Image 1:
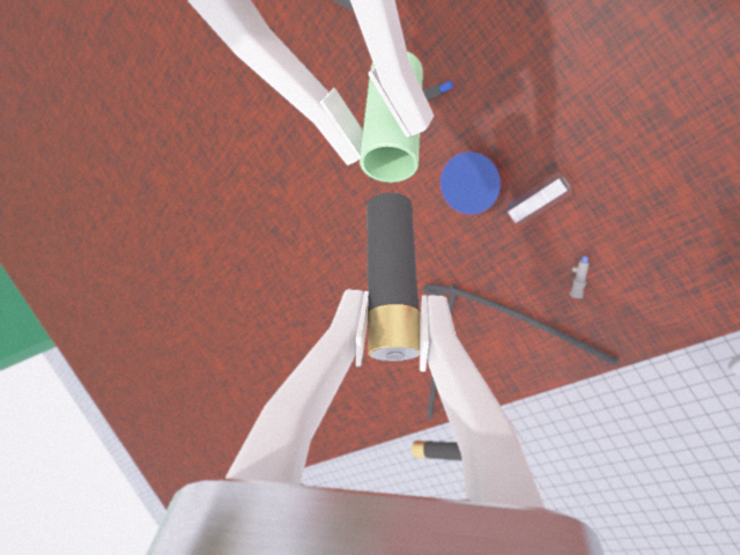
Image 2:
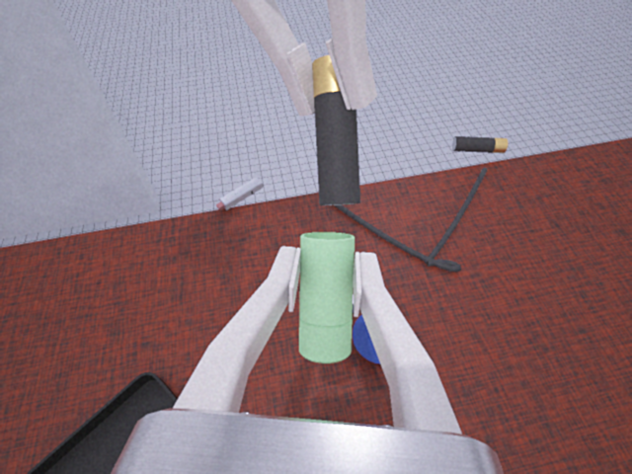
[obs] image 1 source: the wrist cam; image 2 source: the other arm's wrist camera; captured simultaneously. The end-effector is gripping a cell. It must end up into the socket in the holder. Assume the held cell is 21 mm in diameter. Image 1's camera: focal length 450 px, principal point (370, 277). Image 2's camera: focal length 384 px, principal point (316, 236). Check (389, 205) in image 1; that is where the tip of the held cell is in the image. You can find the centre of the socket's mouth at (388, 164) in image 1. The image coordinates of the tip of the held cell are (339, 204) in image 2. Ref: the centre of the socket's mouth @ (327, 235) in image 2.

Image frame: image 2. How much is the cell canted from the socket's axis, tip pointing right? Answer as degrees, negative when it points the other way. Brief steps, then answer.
Tip at (339, 204)
50 mm back along its center line: (335, 103)
If it were straight, that would be at (342, 102)
The difference has a component of 7.6 px left
At about 2.04 px/mm, that's 7.6 / 2.04 = 3.7 mm
Its back end leans asin(3.7 / 50) = 4° that way, so its tip points right
Answer: +4

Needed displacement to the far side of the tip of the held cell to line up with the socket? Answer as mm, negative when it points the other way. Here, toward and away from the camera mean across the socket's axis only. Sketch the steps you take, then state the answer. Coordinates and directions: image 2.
Image 2: tip at (339, 204), socket at (327, 235)
Image 1: tip at (389, 205), socket at (388, 164)
Let g be the gap along the axis, d the offset away from image 2's camera, and s the offset to the right in image 2
s ≈ 5.7 mm
In image 2 it looks 15.8 mm out along the axis: 0.99 g + 0.14 d = 15.8
In image 1 it looks 1.8 mm across the axis (right is positive): 0.65 d - 0.76 s = 1.8
Solving: g = 14.6 mm, d = 9.4 mm
Answer: -9.4

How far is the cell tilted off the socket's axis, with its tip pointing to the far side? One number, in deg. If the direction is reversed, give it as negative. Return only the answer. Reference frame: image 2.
-4

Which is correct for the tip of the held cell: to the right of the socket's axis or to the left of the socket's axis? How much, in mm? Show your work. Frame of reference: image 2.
Tip at (339, 204), socket at (327, 235)
Gap along the axis ≈ 14.7 mm
Pushed straight in, it lands at (339, 233)
Its miss has a component of 11.4 px right
Scale that way ≈ 2.0 px/mm
Offset = 11.4 / 2.0 = 5.7 mm
Answer: 5.7 mm right

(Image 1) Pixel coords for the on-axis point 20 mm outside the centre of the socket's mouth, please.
(385, 200)

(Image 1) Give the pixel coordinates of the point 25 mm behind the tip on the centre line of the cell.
(391, 253)

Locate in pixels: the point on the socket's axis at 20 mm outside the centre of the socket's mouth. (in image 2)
(328, 194)

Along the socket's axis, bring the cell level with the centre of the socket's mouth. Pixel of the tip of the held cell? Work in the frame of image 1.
(391, 179)

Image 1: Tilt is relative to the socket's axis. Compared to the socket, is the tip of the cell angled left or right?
Left.

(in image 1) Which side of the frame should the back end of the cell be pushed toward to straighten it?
Left

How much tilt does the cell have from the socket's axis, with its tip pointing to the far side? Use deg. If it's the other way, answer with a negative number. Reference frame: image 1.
0
